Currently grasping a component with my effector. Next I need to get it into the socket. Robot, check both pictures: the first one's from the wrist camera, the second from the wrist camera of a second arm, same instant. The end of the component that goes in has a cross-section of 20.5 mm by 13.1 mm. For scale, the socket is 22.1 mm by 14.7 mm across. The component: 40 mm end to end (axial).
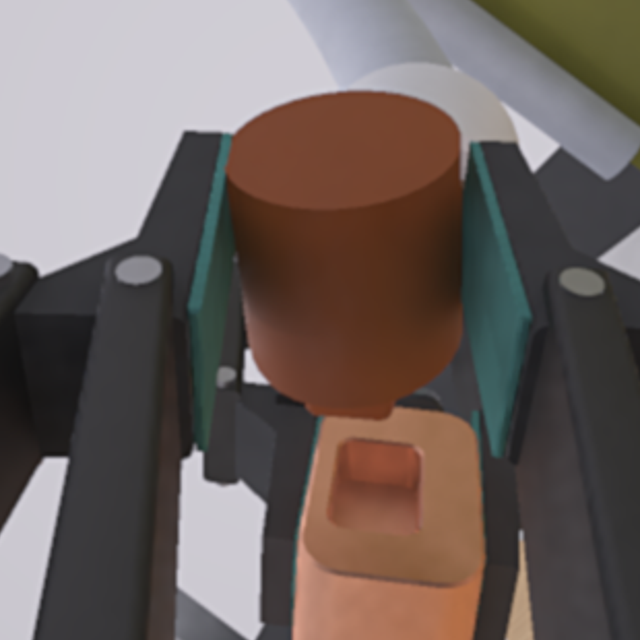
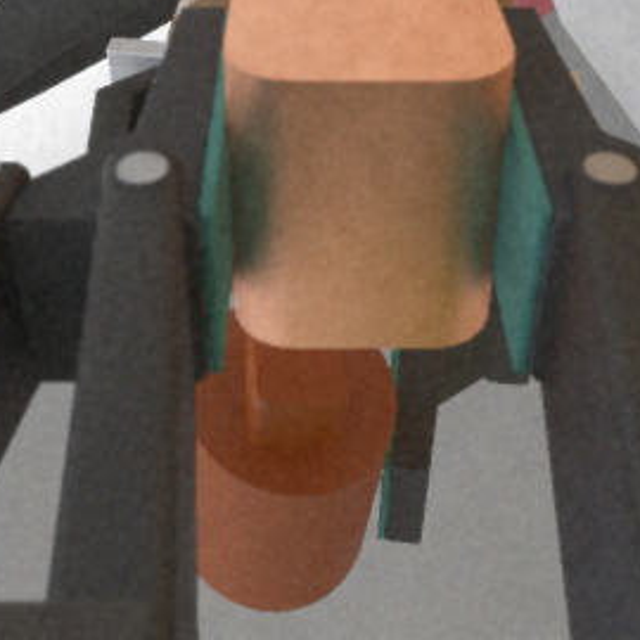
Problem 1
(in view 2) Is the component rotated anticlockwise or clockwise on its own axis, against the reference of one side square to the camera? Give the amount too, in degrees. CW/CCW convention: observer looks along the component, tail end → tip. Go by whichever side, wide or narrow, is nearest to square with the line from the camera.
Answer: 12° clockwise
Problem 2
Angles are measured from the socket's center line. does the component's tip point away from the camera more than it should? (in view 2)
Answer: no
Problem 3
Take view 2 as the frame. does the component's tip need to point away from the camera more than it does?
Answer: yes
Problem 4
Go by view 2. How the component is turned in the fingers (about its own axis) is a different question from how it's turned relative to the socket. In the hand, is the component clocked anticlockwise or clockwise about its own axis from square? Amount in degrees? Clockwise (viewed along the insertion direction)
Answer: 12° clockwise
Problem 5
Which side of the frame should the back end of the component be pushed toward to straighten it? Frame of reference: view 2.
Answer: Right
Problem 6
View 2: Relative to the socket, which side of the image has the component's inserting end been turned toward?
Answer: Right
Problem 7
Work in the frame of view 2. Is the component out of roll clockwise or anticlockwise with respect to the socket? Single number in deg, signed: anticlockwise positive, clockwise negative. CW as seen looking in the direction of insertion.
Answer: -5
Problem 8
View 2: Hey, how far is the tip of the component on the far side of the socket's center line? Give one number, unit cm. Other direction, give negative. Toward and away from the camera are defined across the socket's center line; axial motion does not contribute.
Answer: 0.5
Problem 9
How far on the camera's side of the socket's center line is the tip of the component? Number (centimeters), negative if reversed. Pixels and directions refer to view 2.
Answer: -0.5
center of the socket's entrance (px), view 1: (377, 482)
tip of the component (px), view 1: (359, 374)
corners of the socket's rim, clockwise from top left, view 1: (341, 437), (421, 446), (419, 535), (327, 524)
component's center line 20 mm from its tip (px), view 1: (351, 266)
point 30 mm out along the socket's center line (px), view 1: (392, 329)
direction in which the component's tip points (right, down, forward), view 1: [0.06, 0.87, 0.48]
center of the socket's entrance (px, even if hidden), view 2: (331, 228)
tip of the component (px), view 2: (297, 345)
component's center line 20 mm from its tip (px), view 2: (283, 430)
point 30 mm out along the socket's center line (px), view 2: (329, 399)
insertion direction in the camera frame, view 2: [0.00, -0.88, -0.47]
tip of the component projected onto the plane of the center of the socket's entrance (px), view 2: (296, 206)
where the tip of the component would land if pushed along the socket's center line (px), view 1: (348, 499)
